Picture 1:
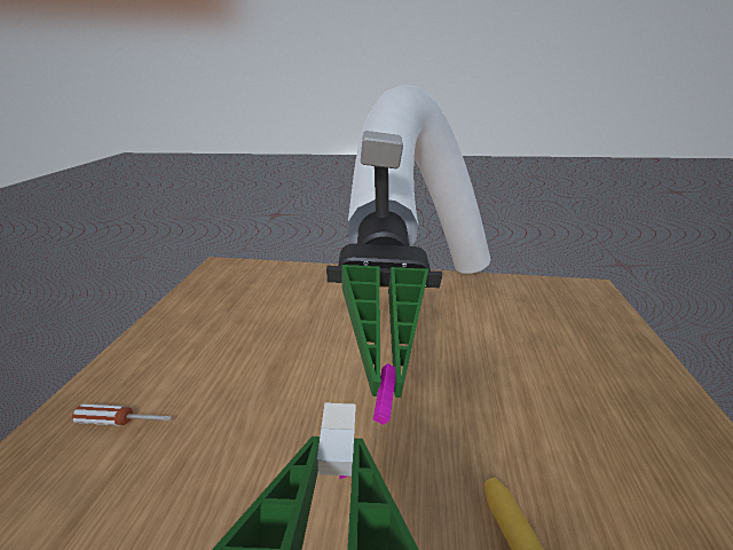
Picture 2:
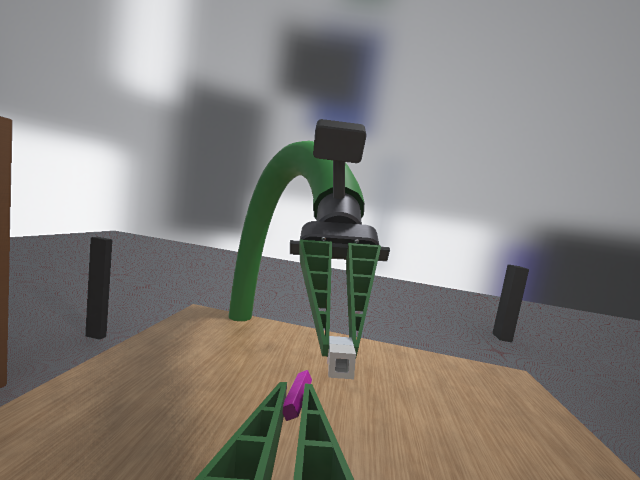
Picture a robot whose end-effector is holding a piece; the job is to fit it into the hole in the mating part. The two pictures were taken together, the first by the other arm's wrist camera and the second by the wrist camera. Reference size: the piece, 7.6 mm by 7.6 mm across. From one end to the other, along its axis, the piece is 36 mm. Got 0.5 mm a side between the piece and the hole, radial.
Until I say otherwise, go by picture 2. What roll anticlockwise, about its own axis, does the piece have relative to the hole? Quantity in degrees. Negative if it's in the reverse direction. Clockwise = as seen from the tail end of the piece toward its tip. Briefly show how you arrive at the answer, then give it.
Across its tip, its midline runs from [302, 371] to [307, 382]
Matched to the hole, that would run from [305, 371] to [304, 382]
So it's rolled about 29° anticlockwise
So: 29

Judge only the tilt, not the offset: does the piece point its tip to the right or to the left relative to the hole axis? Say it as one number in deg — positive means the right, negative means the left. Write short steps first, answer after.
Tip at [305, 376]
30 mm back along its center line: [292, 405]
If it were straight, that would be at [301, 405]
The difference has a component of 8.9 px to the left
At about 1.86 px/mm, that's 8.9 / 1.86 = 4.8 mm
Its tail end leans asin(4.8 / 30) = 9° that way, so its tip points to the right
So: 9

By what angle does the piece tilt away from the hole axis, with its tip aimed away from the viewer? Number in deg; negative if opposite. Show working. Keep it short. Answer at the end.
Tip at [305, 376]
30 mm back along its center line: [292, 405]
If it were straight, that would be at [301, 405]
The difference has a component of 0.1 px toward the viewer
At about 1.84 px/mm, that's 0.1 / 1.84 = 0.1 mm
Its tail end leans asin(0.1 / 30) = 0° that way
So: 0

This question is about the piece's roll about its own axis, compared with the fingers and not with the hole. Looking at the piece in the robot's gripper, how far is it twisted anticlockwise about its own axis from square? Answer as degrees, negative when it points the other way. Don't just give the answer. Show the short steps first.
Across its tip, its midline runs from [302, 371] to [307, 382]
Square in the fingers, that would run from [305, 371] to [304, 382]
So it's rolled about 29° anticlockwise
So: 29

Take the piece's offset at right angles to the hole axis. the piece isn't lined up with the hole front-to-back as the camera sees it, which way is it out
back, away from the camera

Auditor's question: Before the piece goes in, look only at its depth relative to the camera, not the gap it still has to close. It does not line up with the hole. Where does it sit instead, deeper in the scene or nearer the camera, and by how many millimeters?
Deeper in the scene, 6.7 mm

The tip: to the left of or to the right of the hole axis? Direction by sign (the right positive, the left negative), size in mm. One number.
-23.9
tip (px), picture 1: [381, 420]
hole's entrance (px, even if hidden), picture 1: [340, 411]
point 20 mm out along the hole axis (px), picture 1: [343, 380]
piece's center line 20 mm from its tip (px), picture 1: [385, 389]
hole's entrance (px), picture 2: [342, 365]
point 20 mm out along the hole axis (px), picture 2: [344, 382]
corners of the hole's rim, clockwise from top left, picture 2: [335, 358], [349, 359], [348, 372], [334, 371]
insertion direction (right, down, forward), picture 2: [0.01, -0.02, 1.00]
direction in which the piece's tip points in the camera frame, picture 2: [0.17, -0.02, 0.99]
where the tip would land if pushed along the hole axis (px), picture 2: [305, 376]
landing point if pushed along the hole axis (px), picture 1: [381, 421]

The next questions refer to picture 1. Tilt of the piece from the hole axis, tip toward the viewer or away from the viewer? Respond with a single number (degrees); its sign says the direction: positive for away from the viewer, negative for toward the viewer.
-1
